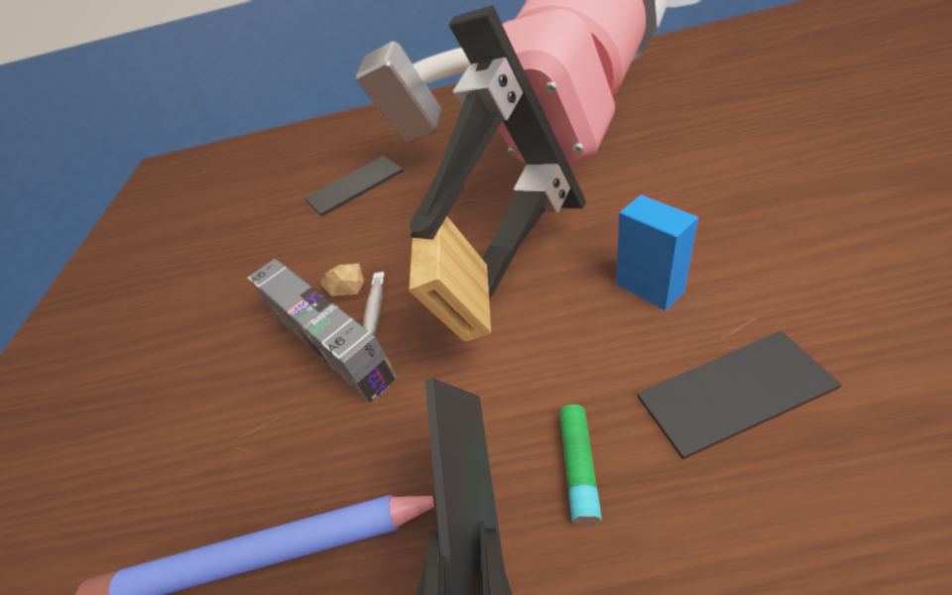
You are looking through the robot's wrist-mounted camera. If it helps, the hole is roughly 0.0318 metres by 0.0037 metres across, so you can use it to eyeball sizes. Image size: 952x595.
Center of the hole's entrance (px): [452, 313]
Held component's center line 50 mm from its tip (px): [474, 555]
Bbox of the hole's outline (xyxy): [425, 289, 476, 333]
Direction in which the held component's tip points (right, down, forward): [-0.14, -0.88, 0.46]
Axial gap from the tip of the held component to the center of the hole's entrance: 33 mm
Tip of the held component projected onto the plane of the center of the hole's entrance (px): [453, 309]

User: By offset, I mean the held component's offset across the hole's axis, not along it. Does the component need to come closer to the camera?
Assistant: No.

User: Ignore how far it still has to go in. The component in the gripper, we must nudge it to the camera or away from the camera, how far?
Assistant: Away from the camera, 2 mm.

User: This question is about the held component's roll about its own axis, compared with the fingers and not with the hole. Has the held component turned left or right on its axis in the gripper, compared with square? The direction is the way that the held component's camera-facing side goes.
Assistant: Left

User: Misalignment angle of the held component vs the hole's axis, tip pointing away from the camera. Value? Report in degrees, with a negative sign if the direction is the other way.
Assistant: -9.4

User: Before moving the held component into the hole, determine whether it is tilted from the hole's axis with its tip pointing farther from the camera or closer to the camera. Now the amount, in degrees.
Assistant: Closer, 9.4 degrees

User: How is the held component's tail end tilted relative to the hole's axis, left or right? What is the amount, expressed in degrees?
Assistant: Right, 6.3 degrees
